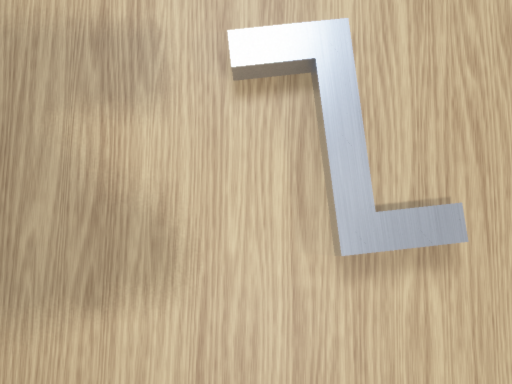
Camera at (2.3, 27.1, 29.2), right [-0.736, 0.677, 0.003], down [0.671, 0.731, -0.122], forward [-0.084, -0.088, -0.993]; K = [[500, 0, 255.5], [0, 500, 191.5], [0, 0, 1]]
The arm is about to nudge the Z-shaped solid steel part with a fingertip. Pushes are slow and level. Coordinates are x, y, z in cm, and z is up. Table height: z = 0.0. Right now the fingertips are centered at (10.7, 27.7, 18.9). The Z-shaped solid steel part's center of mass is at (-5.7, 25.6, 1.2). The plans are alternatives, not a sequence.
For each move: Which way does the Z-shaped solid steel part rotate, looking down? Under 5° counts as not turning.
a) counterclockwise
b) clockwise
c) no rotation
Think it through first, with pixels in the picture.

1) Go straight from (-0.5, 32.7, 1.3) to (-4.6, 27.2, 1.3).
Center of mass: (341, 138)
Path: (362, 294) to (345, 171)
The line of the push goes through the center of mass.
That leaves almost no lever to turn it.
Answer: c

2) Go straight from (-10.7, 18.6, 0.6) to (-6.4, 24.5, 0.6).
Center of mass: (341, 138)
Path: (318, 0) to (334, 118)
Looking along the push, its line passes 0.2 cm right of the center of mass.
That leaves almost no lever to turn it.
Answer: c

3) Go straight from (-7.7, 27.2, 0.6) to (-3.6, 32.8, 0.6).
Center of mass: (341, 138)
Path: (382, 136) to (399, 256)
Looking along the push, its line passes 2.5 cm left of the center of mass.
Pushing on the left turns it clockwise.
Answer: b

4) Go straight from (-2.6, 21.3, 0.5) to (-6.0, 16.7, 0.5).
Center of mass: (341, 138)
Path: (249, 122) to (239, 30)
Looking along the push, its line passes 5.1 cm left of the center of mass.
Pushing on the left turns it clockwise.
Answer: b

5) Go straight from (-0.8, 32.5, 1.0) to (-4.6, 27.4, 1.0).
Center of mass: (341, 138)
Path: (362, 287) to (347, 175)
Looking along the push, its line passes 0.1 cm right of the center of mass.
That leaves almost no lever to turn it.
Answer: c

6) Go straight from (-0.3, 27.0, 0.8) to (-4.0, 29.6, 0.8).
Center of mass: (341, 138)
Path: (287, 219) to (366, 210)
Looking along the push, its line passes 4.3 cm right of the center of mass.
Pushing on the right turns it counterclockwise.
Answer: a
